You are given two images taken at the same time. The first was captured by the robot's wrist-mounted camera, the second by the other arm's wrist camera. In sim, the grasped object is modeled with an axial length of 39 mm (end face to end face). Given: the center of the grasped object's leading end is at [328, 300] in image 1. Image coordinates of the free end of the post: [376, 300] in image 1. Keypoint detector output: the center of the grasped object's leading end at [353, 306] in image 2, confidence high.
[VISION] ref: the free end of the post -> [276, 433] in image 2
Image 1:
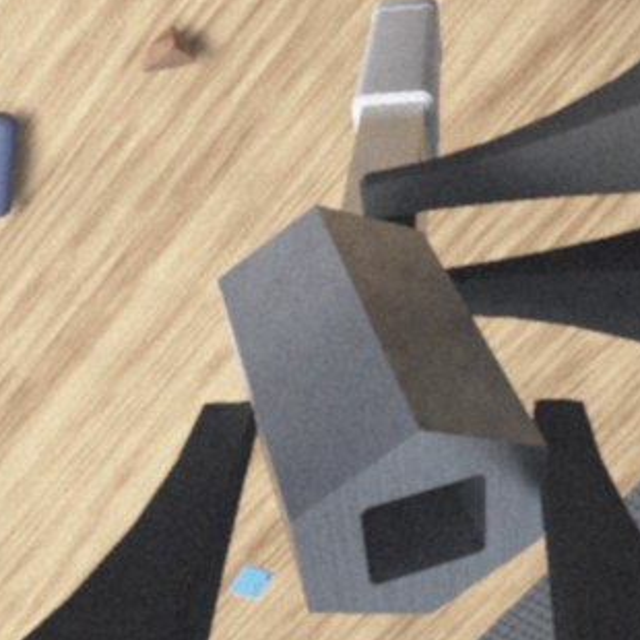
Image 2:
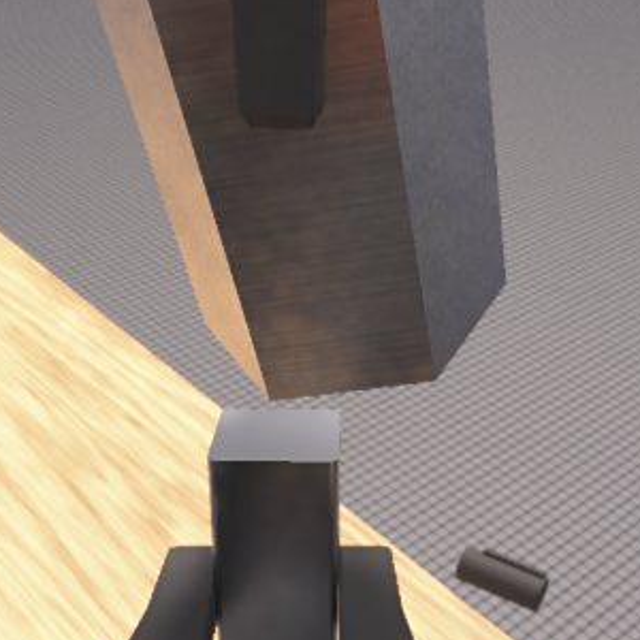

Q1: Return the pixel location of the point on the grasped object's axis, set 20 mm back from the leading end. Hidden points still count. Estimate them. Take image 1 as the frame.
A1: [372, 403]
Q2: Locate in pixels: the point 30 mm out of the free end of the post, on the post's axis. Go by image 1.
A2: [361, 429]
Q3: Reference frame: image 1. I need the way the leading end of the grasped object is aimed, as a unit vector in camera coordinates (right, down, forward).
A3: [-0.34, -0.62, 0.70]
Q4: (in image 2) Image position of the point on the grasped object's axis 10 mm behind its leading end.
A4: [335, 221]
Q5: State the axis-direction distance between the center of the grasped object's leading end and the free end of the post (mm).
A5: 12.0
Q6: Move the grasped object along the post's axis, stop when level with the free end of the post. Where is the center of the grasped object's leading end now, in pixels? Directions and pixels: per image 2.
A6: [352, 416]
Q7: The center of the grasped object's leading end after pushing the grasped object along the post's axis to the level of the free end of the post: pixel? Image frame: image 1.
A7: [337, 256]
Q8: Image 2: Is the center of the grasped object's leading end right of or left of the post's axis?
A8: right
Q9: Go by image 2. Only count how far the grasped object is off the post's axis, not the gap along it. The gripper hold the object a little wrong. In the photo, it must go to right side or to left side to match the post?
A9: Left side
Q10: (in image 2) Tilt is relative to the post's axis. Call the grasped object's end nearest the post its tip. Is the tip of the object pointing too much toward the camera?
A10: No
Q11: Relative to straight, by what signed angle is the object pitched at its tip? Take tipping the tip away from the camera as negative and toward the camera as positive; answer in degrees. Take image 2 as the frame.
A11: -18.8°
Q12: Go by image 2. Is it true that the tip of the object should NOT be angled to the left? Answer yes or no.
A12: no
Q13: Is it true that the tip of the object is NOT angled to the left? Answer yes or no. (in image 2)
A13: yes
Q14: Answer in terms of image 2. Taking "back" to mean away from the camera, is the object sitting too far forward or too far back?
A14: too far back
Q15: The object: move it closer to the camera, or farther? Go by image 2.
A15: Closer
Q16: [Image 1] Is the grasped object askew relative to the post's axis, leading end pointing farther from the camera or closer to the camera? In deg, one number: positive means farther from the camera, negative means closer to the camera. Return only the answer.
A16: -5.0
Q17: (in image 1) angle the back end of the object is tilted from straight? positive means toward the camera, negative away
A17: -5.0°
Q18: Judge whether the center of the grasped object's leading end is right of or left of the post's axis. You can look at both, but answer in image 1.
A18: left
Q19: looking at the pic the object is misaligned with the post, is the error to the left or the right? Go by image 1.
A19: to the left
